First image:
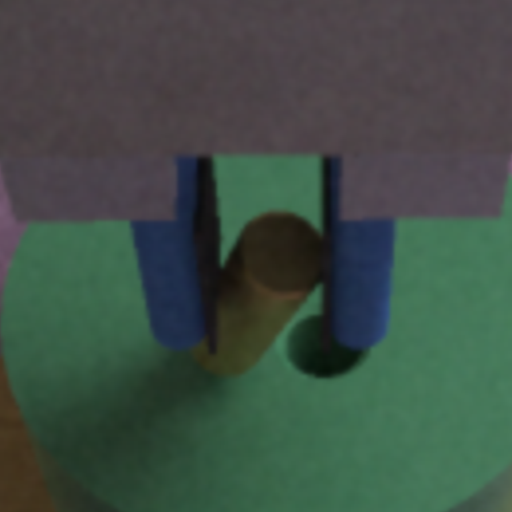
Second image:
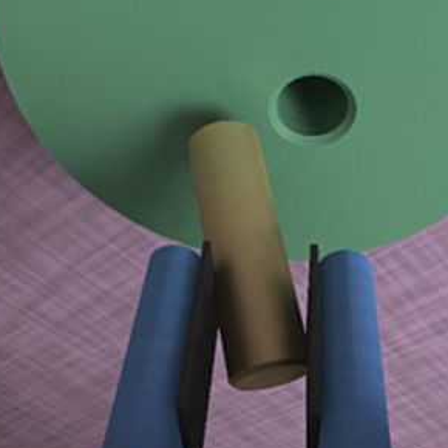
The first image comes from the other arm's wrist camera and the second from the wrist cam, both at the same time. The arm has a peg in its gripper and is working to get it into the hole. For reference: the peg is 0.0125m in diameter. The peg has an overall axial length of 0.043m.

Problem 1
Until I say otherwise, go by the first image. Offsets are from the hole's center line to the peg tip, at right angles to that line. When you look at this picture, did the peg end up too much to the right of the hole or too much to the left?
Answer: left
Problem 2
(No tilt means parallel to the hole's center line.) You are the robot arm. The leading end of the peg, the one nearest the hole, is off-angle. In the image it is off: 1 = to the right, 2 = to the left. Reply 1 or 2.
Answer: 2
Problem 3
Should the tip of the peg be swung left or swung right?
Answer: It should be swung right.
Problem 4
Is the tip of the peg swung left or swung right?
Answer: It's swung left.
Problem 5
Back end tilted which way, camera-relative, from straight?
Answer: Toward the camera.
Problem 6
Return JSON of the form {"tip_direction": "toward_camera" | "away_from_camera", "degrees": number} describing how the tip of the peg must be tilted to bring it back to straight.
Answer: {"tip_direction": "toward_camera", "degrees": 20.3}
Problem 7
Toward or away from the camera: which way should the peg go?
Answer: Away from the camera
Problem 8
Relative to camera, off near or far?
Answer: Near
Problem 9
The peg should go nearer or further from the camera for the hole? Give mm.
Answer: Further, 2 mm.
